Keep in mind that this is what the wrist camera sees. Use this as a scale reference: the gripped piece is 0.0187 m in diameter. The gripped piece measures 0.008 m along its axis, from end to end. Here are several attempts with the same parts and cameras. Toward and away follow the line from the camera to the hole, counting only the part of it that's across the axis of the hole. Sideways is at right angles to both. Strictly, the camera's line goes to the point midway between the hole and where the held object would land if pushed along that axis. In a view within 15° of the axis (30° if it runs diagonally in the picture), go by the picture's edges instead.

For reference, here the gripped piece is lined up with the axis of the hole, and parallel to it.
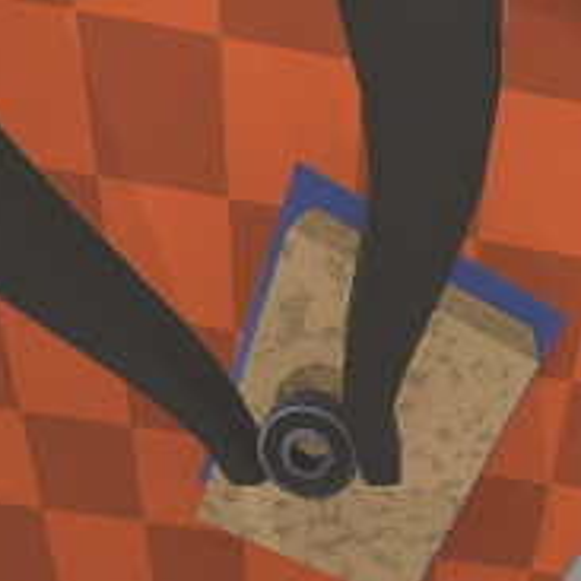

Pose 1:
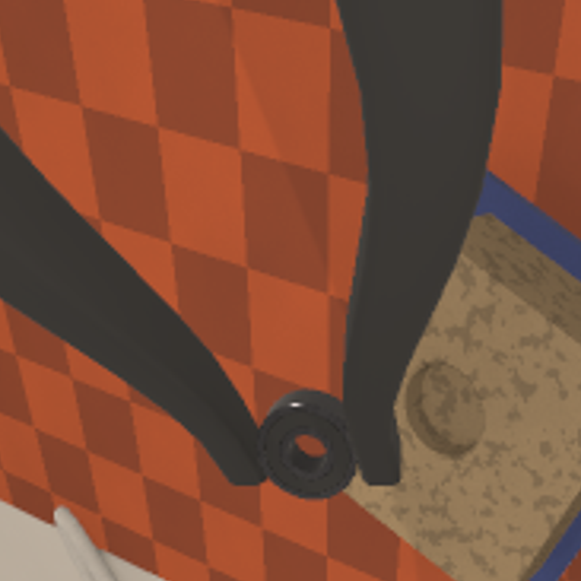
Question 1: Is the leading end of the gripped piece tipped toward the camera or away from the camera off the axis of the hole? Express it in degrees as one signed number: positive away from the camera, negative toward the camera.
24
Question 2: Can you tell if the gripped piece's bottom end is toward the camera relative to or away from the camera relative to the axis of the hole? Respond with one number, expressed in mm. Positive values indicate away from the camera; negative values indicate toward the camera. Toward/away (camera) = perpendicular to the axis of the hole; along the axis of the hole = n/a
10
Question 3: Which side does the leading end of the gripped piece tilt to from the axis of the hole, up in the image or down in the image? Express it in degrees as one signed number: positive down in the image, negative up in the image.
-15
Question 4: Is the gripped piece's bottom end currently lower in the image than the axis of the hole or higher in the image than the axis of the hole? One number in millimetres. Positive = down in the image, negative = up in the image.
-7
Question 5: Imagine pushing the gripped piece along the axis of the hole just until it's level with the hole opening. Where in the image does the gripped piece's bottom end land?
(390, 398)
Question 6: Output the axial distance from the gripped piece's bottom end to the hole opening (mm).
27 mm

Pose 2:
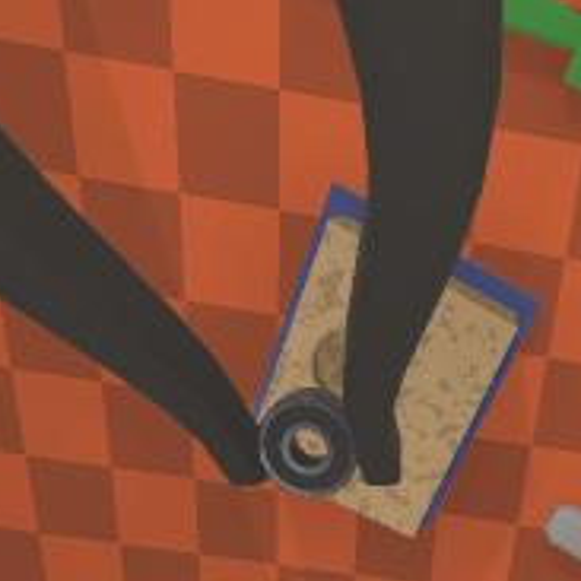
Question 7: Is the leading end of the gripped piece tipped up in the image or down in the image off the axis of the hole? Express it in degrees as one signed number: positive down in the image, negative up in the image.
0
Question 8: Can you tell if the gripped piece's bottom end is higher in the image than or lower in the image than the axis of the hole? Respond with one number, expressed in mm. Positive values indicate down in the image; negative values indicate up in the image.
0
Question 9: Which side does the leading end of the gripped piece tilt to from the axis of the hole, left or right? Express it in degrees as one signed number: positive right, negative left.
0
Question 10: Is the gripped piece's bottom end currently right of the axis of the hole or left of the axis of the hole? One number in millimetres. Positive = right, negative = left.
2
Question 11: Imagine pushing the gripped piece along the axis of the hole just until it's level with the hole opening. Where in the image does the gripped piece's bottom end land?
(356, 370)
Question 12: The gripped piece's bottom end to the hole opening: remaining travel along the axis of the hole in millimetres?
Unclear from nearly end-on: probably 49 to 72 mm. A side view would settle it.

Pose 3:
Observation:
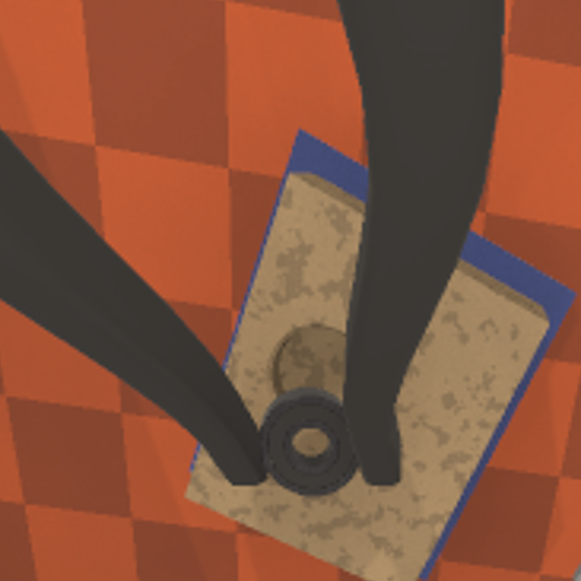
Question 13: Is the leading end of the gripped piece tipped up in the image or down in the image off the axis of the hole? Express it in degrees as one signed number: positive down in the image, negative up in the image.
1
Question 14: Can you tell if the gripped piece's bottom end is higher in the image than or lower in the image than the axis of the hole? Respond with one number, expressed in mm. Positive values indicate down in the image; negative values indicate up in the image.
9
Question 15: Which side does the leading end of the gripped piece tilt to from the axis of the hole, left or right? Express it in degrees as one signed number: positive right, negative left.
-12
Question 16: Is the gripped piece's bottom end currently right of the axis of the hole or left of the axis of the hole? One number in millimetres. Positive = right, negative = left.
-2
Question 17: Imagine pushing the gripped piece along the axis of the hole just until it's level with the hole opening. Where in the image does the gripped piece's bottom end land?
(314, 431)
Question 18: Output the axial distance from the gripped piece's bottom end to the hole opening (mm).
4 mm

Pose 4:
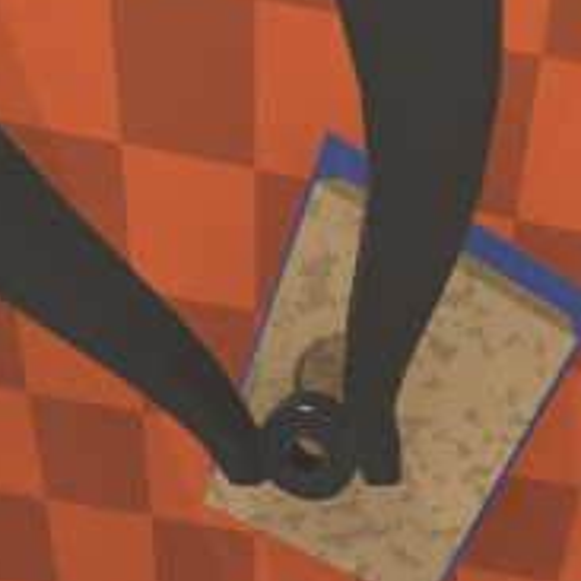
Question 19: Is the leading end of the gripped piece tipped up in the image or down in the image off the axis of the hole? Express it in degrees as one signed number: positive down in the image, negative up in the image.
-7
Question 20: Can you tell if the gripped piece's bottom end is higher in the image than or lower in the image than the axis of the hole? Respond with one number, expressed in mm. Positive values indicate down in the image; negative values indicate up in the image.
8
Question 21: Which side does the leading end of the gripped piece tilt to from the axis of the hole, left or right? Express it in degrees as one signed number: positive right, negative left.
3
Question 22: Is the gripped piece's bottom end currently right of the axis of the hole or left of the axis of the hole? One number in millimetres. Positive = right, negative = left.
-6
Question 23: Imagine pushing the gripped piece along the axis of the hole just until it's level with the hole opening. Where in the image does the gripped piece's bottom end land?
(318, 434)
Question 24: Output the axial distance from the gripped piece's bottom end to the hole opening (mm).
3 mm

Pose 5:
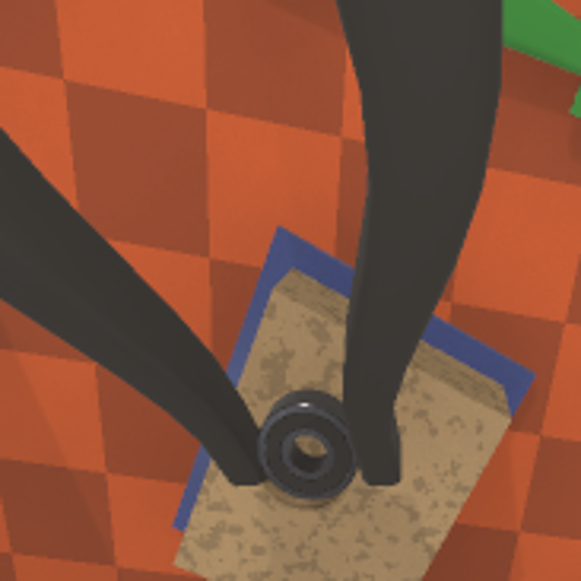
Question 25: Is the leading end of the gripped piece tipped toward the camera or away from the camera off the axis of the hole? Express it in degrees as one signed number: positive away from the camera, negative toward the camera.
-3
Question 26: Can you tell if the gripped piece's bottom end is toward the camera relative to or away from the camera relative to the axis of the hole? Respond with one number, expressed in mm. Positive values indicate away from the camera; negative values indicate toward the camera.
-10
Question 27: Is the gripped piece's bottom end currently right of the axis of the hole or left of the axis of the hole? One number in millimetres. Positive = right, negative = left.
0
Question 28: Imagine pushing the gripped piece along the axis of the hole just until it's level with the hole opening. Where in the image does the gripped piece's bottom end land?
(319, 423)
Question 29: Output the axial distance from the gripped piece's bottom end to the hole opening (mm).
9 mm

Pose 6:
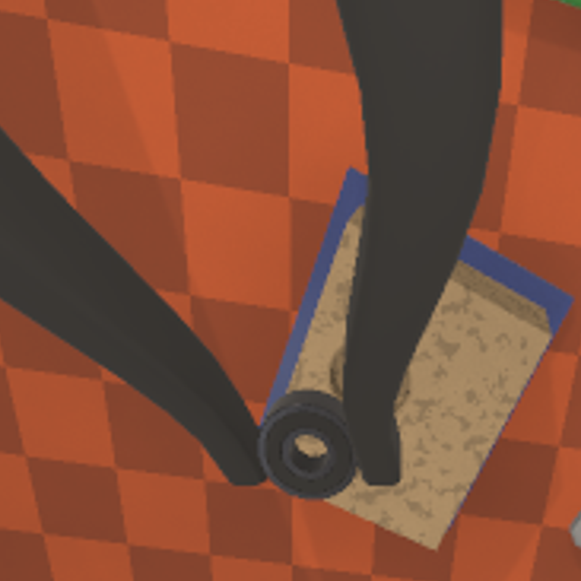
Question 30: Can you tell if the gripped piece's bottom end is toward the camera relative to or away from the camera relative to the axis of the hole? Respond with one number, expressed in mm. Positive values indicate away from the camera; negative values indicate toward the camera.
-1
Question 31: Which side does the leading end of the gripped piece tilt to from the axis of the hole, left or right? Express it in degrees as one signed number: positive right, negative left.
-3
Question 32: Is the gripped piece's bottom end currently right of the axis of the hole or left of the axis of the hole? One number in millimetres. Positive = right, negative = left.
-7
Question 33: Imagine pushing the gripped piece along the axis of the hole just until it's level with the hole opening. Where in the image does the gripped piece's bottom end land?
(345, 364)
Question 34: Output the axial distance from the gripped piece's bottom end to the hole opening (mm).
46 mm

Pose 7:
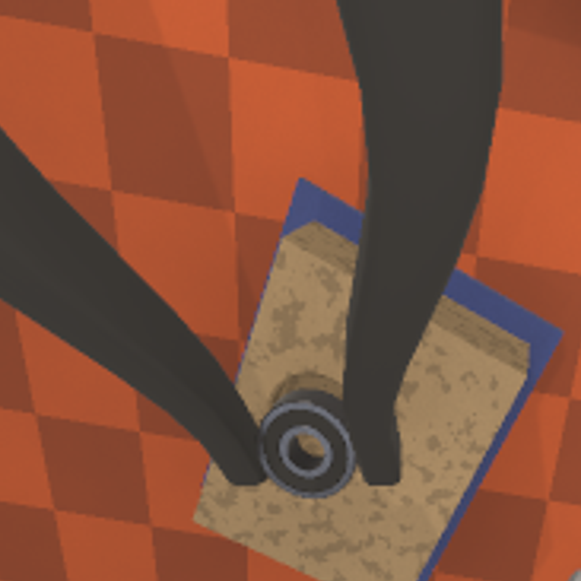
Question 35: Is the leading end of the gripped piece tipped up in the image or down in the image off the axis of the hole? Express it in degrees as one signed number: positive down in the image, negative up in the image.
0
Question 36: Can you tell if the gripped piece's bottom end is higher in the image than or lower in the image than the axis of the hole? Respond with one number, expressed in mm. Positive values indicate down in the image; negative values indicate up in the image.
-1
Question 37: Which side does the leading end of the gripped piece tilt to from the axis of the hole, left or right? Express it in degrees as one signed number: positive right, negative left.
0
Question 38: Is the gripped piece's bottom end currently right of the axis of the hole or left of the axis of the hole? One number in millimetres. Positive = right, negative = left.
3
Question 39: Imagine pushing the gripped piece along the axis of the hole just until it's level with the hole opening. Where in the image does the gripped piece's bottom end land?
(329, 417)
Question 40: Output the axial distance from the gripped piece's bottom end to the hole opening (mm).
12 mm
